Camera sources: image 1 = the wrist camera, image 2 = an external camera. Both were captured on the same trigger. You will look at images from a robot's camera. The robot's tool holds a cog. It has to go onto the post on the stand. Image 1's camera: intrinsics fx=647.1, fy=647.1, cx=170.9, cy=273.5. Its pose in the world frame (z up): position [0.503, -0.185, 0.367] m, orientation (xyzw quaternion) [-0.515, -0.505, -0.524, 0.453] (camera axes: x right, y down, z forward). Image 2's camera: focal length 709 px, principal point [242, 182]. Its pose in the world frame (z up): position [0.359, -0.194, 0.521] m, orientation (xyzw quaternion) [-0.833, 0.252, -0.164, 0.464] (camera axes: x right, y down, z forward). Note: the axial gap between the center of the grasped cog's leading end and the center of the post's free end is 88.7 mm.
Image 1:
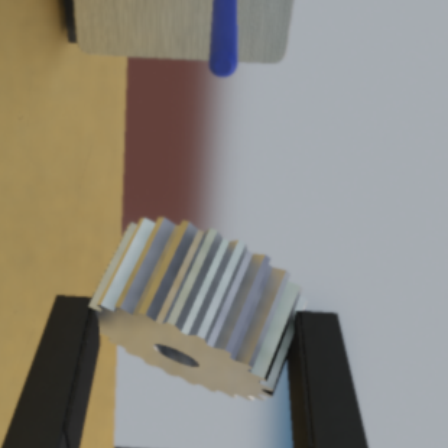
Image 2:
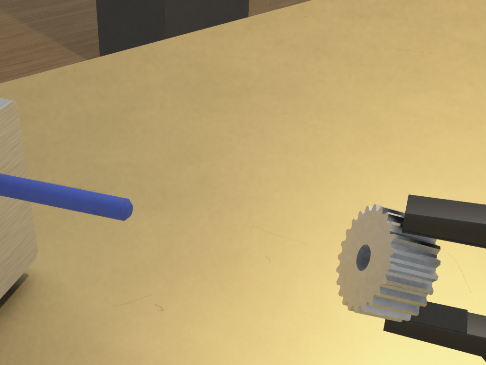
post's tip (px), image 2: [130, 210]
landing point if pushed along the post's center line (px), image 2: [131, 210]
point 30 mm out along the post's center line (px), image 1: [221, 118]
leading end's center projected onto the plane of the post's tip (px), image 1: [220, 69]
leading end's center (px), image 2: [363, 257]
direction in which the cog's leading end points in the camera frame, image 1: [0.40, -0.85, 0.33]
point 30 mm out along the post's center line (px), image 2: [205, 225]

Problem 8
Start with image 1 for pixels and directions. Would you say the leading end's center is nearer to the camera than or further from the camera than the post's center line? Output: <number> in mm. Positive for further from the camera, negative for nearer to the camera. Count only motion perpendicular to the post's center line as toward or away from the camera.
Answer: 0.7

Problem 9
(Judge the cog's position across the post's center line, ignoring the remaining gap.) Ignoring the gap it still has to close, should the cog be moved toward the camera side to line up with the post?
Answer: Yes

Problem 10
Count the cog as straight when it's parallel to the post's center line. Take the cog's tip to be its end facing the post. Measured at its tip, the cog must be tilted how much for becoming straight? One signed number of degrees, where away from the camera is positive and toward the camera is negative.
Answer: +24.2°

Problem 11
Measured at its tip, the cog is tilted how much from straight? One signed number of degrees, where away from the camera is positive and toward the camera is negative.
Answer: -24.2°
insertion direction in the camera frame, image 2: [-0.96, -0.18, 0.22]
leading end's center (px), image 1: [213, 272]
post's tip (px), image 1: [222, 66]

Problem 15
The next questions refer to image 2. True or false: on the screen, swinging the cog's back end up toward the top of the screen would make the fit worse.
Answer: False
